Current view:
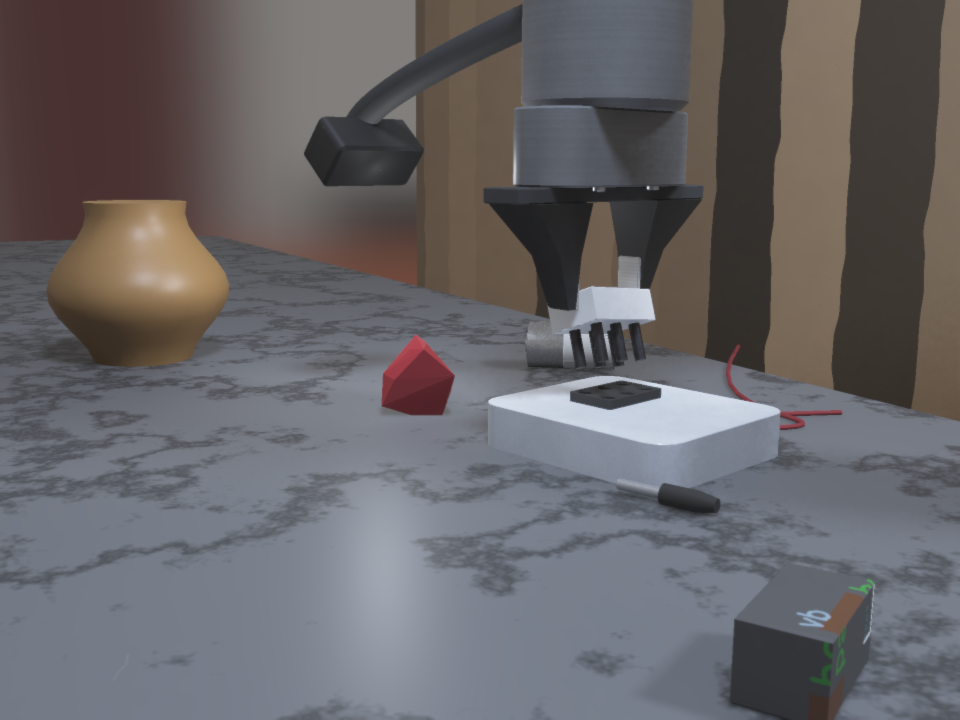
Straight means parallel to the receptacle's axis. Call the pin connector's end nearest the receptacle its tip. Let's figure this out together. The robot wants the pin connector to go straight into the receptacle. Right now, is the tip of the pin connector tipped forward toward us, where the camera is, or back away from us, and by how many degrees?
Forward toward us, 18 degrees.

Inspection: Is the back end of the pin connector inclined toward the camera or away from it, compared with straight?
The back end is inclined 18° away from the camera.

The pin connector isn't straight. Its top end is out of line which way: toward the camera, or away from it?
away

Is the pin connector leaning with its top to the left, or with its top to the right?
Top to the left

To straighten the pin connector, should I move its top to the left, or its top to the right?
Top to the right

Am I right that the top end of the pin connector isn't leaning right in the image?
Yes

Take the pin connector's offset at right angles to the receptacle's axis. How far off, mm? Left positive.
2.3 mm

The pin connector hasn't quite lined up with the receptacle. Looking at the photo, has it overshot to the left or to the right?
It has overshot to the left.
